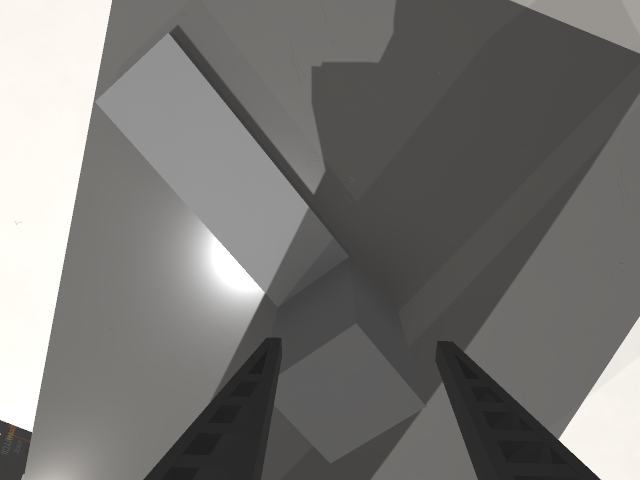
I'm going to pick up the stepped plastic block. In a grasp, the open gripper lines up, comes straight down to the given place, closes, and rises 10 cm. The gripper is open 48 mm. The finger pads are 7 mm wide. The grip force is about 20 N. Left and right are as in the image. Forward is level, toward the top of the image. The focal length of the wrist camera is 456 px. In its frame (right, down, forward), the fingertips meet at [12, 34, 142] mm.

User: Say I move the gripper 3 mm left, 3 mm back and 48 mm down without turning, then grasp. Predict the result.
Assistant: It slips out as the fingers close.
